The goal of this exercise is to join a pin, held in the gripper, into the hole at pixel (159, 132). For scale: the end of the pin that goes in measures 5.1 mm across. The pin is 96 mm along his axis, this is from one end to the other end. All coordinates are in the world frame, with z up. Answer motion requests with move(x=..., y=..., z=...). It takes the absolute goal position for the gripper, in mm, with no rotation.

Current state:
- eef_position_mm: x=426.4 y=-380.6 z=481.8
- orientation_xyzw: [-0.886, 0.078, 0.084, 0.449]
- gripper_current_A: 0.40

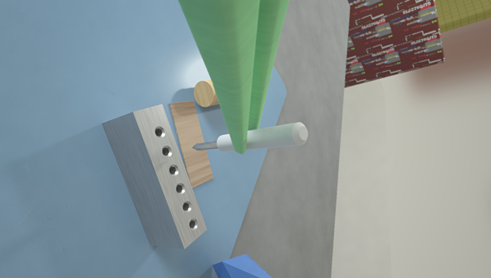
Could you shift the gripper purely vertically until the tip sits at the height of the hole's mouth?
move(x=426.4, y=-380.6, z=471.2)
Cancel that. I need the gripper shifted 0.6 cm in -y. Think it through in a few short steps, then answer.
Now at x=426.4 y=-380.6 z=481.8
Move by x=0.0 y=-6.0 z=0.0
x: 426.4 + 0.0 = 426.4
y: -380.6 - 6.0 = -386.6
z: 481.8 + 0.0 = 481.8
=> move(x=426.4, y=-386.6, z=481.8)
